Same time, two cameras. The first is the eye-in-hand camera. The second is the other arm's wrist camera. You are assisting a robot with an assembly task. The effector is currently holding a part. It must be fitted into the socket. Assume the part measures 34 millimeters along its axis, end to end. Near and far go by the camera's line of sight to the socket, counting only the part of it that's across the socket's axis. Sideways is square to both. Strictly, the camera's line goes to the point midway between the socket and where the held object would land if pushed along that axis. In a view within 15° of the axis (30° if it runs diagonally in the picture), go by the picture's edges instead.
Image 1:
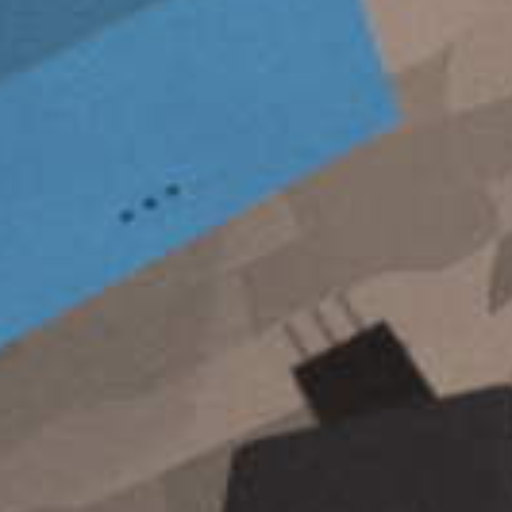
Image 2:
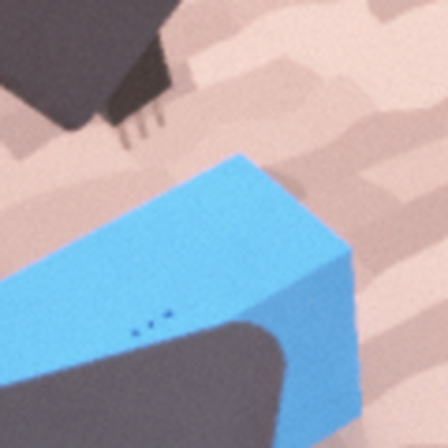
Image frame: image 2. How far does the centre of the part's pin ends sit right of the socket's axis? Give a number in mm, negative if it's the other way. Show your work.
Tip at (144, 136), socket at (151, 323)
Gap along the axis ≈ 29.0 mm
Pushed straight in, it lands at (172, 311)
Its miss has a component of 23.0 px right
Scale that way ≈ 7.95 px/mm
Offset = 23.0 / 7.95 = 2.9 mm
So: 2.9

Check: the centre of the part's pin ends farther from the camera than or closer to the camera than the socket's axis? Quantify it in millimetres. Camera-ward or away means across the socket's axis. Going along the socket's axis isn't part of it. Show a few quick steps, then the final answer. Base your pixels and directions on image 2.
Image 2: tip at (144, 136), socket at (151, 323)
Image 1: tip at (313, 311), socket at (150, 204)
Let g be the gap along the axis, d the offset away from image 2's camera, and s the offset to the right in image 2
s ≈ 2.9 mm
In image 2 it looks 21.5 mm out along the axis: 0.7 g + 0.71 d - 0.01 s = 21.5
In image 1 it looks 16.3 mm out along the axis: 0.53 g - 0.57 d + 0.63 s = 16.3
Solving: g = 29.1 mm, d = 1.7 mm
So: 1.7 mm farther

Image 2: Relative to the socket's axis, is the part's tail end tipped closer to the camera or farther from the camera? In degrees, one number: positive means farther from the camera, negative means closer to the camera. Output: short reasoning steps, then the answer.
If it were straight, the part would be seen about 50° from end-on
It's seen about 40° from end-on
Its tail end leans 50 - 40 = 10° closer to the camera, so its tip points farther from the camera
So: -10
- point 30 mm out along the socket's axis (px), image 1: (286, 336)
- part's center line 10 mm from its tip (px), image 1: (358, 382)
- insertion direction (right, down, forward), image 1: [-0.52, -0.22, 0.83]
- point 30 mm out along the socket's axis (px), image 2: (120, 142)
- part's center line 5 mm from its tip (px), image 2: (136, 109)
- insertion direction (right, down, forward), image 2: [0.02, 0.66, 0.75]
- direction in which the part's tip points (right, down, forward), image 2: [0.07, 0.52, 0.85]
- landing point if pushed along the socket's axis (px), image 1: (179, 188)

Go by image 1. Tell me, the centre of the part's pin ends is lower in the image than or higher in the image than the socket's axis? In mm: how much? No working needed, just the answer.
3.1 mm higher

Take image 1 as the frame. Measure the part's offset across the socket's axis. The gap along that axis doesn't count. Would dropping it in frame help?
Yes
